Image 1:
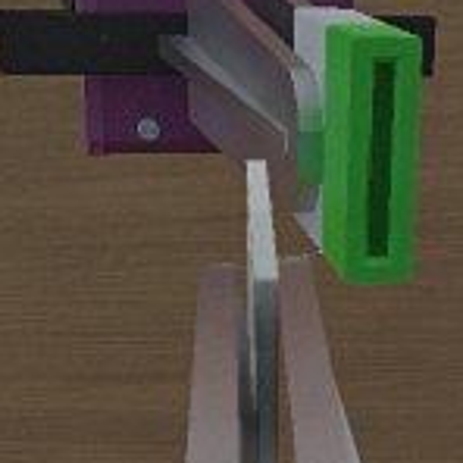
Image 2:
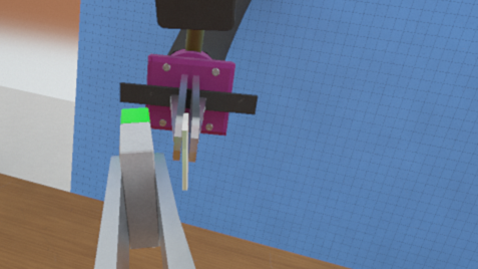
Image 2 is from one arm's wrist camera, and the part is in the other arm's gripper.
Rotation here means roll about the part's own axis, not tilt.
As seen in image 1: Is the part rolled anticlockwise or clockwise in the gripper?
clockwise
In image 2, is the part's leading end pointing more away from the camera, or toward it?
toward
